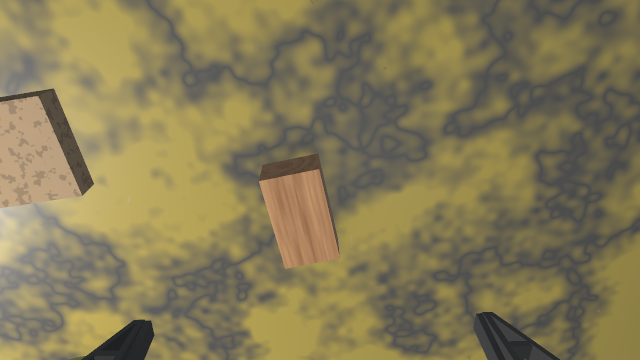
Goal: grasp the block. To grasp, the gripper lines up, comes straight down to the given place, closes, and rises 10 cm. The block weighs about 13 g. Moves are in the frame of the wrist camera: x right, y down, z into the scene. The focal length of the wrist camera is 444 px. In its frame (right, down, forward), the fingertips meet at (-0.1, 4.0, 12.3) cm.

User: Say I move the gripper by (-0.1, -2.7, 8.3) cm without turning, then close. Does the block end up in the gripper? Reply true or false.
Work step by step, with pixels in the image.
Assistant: Open fingertips: (217, 209) and (409, 205)
Their height above the table: 0.8 cm
Way in: clear.
The fingers overlap it by 1.0 cm from their tips.
Width at the pads: 2.7 cm
Once gripped, the pads press on it about 10° from head-on.
Weight: about 13 g
Center of mass: (301, 211), 0.2 cm horizontally from the middle of where it's gripped
The pads can hold that.
Answer: true
